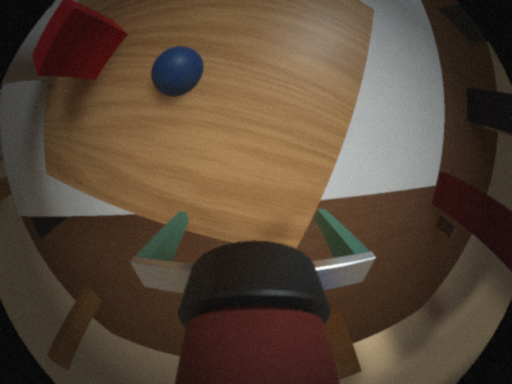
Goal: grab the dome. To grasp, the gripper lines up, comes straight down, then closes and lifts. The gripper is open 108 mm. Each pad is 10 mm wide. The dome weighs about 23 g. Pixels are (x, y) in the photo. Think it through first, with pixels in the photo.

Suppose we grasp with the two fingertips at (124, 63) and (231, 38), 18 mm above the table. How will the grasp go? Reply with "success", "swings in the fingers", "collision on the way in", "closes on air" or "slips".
Way in: clear.
The fingers overlap it by 4 mm from their tips.
They meet a corner or a slope.
That's too steep for friction to hold.
Answer: slips
